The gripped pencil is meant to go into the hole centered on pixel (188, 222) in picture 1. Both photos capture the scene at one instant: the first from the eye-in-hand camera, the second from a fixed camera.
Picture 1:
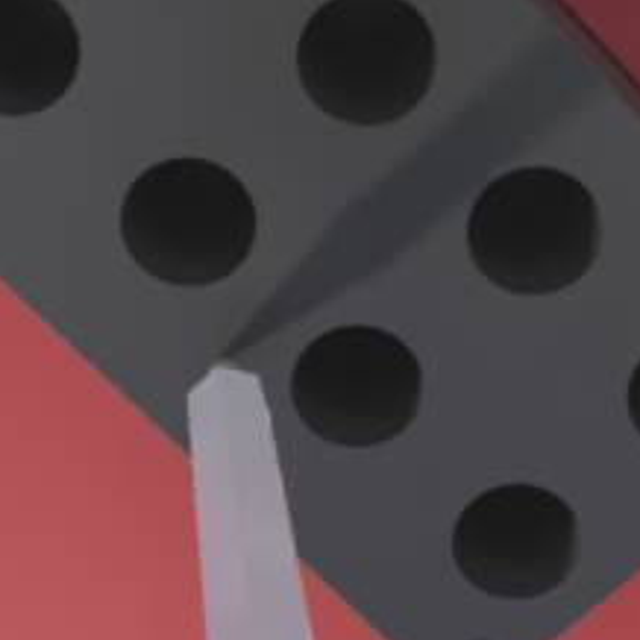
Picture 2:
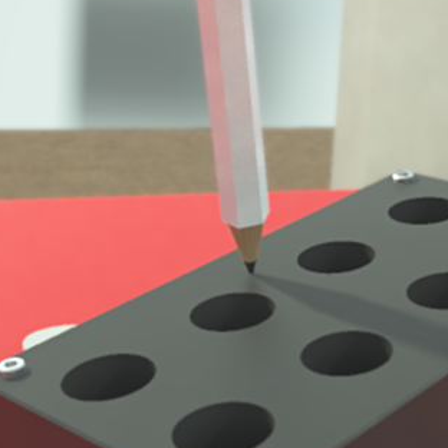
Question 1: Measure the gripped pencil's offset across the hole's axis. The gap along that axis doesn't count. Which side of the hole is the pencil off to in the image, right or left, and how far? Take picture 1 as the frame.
Right, 7.9 mm
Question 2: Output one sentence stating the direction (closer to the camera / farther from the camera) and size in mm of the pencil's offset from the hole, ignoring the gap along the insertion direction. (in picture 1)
The pencil is 16.2 mm farther from the camera.
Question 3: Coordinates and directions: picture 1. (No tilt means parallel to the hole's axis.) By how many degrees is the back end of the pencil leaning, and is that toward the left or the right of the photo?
7.1°, toward the right.
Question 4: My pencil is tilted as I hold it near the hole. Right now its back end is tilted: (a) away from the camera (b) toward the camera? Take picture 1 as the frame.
b
